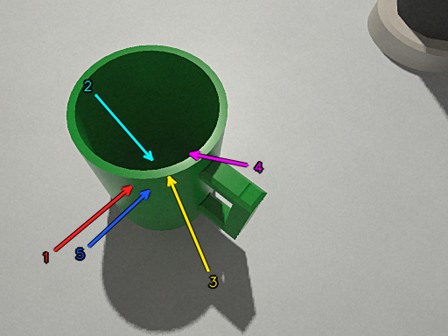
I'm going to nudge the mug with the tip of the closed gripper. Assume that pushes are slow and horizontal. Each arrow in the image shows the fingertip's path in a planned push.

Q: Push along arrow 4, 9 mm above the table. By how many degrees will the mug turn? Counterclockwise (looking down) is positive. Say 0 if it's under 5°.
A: 37
